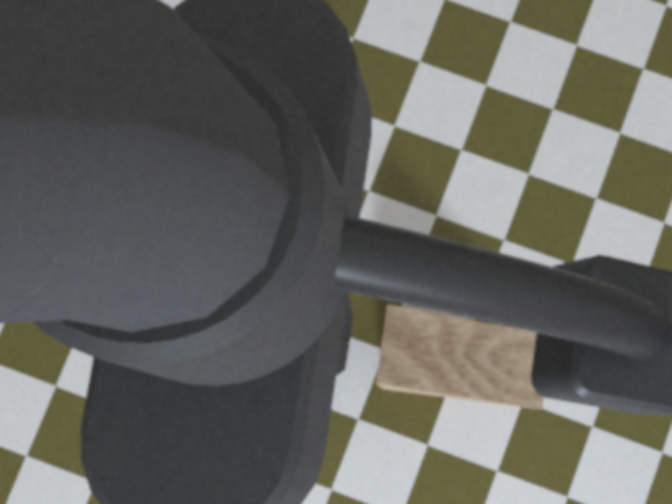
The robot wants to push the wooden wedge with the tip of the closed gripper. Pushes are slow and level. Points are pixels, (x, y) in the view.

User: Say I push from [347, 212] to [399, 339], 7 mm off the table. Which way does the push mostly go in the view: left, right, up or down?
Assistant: down

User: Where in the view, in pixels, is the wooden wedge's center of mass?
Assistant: [445, 357]

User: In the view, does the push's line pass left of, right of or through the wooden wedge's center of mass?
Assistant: Left of it

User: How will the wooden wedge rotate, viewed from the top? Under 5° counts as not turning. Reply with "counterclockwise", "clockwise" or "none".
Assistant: counterclockwise
